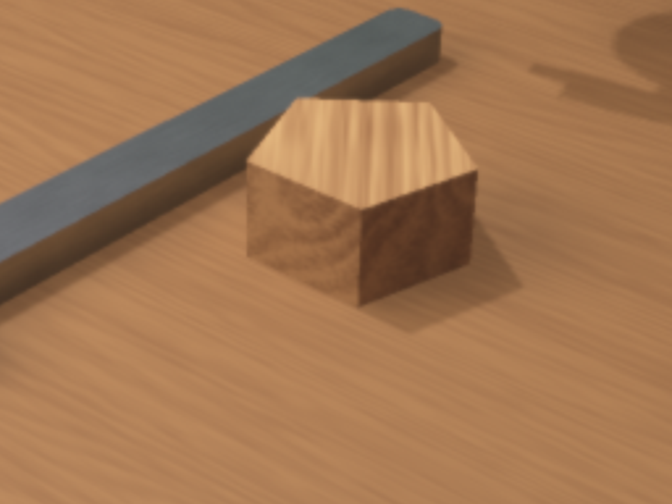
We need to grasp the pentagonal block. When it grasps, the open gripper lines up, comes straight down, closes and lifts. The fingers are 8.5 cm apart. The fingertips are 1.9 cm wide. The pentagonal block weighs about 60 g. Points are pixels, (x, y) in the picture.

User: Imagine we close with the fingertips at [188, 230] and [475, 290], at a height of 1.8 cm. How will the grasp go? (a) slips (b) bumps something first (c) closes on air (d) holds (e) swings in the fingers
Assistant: a
